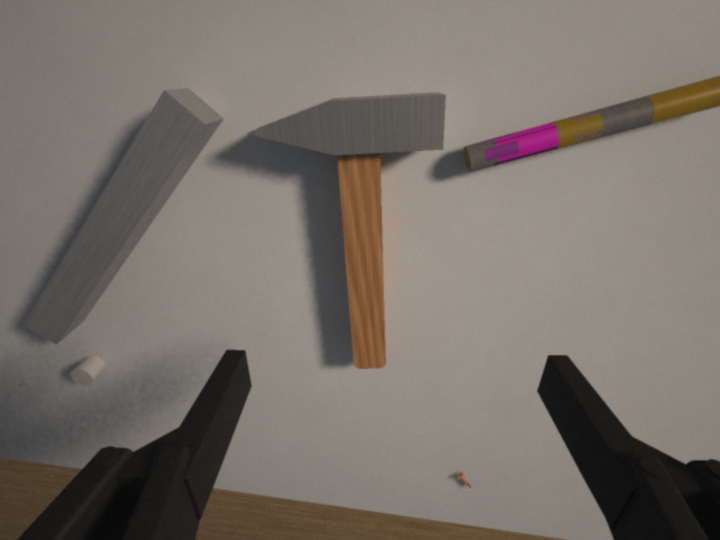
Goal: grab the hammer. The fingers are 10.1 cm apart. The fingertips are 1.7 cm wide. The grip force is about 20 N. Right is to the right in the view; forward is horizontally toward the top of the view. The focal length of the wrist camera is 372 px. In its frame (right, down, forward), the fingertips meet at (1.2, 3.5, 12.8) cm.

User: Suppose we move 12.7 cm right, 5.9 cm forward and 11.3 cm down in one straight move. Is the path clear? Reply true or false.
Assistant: true
